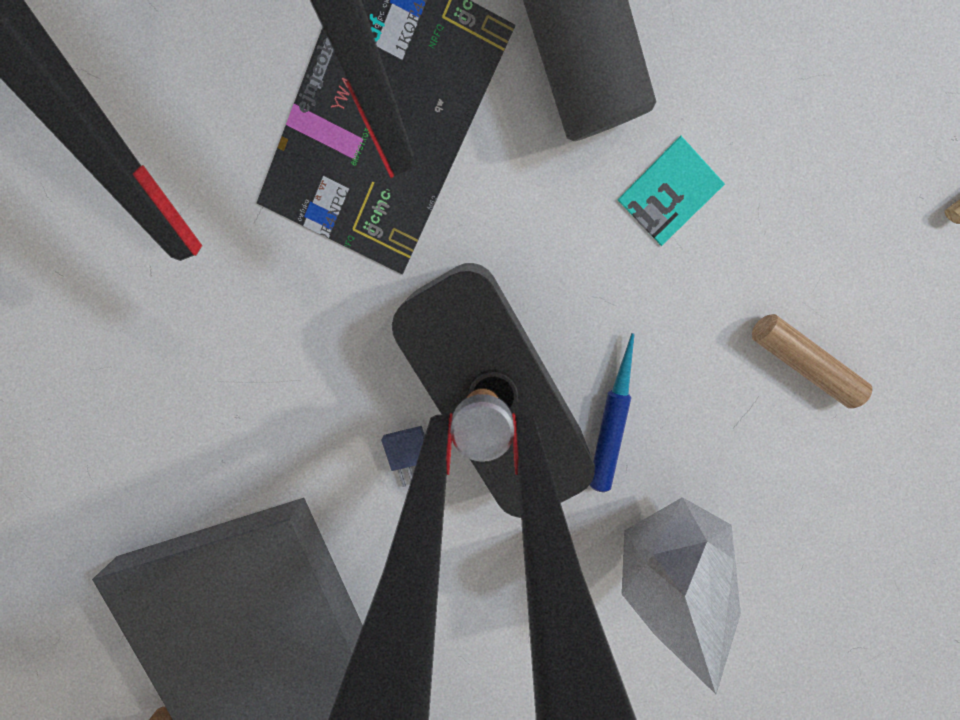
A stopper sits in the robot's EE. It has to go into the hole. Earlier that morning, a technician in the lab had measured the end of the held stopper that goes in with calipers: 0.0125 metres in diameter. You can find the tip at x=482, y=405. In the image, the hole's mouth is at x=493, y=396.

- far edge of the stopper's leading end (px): x=481, y=422
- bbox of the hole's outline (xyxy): [472, 376, 513, 416]
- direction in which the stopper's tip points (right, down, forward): [0.00, -0.26, 0.97]
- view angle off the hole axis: 18°
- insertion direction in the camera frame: [0.02, -0.26, 0.97]
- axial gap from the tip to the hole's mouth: 0.3 mm
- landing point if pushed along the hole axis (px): x=482, y=405

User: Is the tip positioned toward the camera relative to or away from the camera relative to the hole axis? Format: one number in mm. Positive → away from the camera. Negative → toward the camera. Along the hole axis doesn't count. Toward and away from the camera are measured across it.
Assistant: 3.0

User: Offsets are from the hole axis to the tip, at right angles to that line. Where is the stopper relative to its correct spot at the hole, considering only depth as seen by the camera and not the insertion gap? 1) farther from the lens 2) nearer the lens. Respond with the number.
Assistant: 1
